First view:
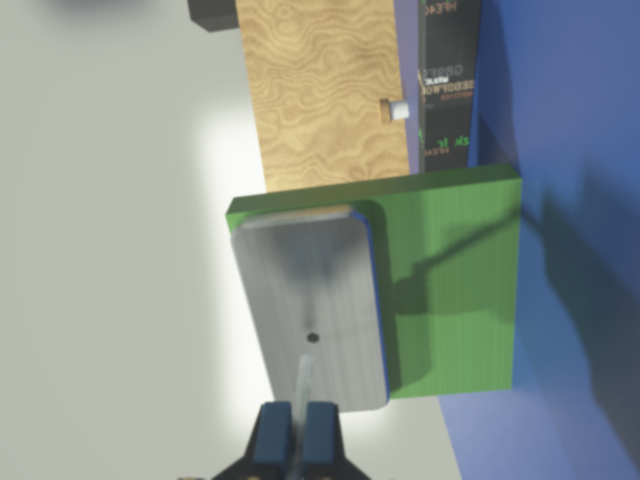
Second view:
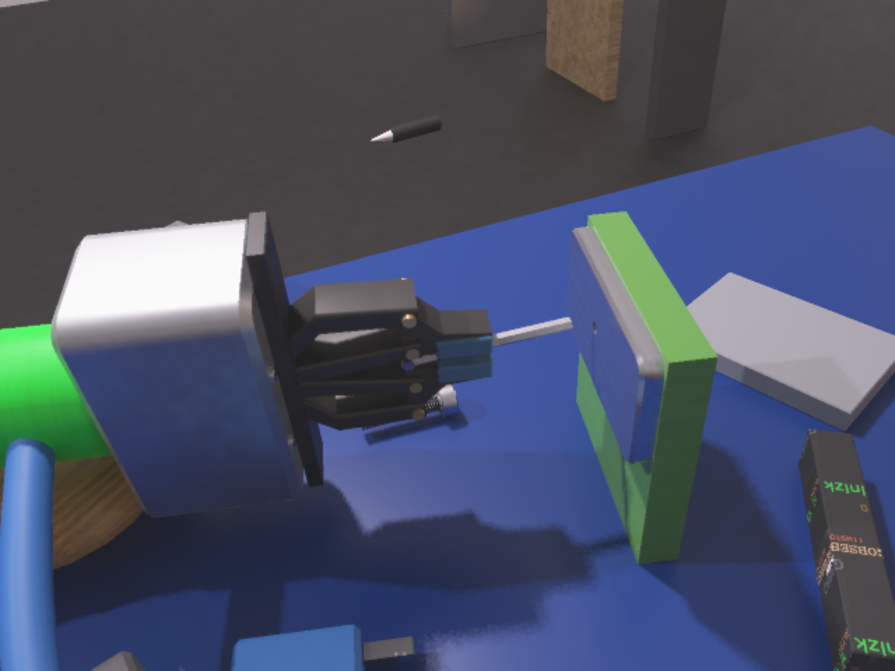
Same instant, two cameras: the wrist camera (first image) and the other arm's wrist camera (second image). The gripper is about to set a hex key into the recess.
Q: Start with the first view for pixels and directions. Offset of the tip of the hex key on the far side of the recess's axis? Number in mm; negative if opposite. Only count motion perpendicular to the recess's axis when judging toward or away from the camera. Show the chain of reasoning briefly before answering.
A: The first view: tip at (306, 358), recess at (313, 338)
The second view: tip at (570, 323), recess at (594, 327)
Let g be the gap along the axis, d the offset away from the first view's camera, and s the offset to the right in the first view
s ≈ -1.7 mm
In the first view it looks 7.3 mm out along the axis: 0.65 g + 0.76 d + 0.01 s = 7.3
In the second view it looks 8.4 mm out along the axis: 0.97 g + 0.16 d + 0.19 s = 8.4
Solving: g = 8.6 mm, d = 2.3 mm
Answer: +2.3

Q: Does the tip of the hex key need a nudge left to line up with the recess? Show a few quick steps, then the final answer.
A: Tip at (306, 358), recess at (313, 338)
Gap along the axis ≈ 8.7 mm
Pushed straight in, it lands at (307, 342)
Its miss has a component of 4.8 px left
Scale that way ≈ 2.76 px/mm
Offset = 4.8 / 2.76 = 1.7 mm
Answer: no

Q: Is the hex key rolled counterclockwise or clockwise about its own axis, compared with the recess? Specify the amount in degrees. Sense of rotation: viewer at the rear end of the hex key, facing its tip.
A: clockwise, 7°

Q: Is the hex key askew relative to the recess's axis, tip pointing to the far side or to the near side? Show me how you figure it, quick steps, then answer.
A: If it were straight, the hex key would be seen about 43° from end-on
It's seen about 34° from end-on
Its rear end leans 43 - 34 = 9° to the near side, so its tip points to the far side
Answer: far side
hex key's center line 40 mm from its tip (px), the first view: (297, 444)
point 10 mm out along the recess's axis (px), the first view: (311, 357)
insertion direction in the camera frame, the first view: [0.02, -0.48, 0.88]
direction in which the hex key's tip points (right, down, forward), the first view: [0.02, -0.34, 0.94]
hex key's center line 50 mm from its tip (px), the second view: (436, 354)
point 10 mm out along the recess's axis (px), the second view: (567, 331)
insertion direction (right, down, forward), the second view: [0.99, -0.11, 0.06]
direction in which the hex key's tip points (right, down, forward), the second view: [0.96, -0.22, 0.16]
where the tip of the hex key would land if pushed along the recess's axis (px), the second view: (594, 320)
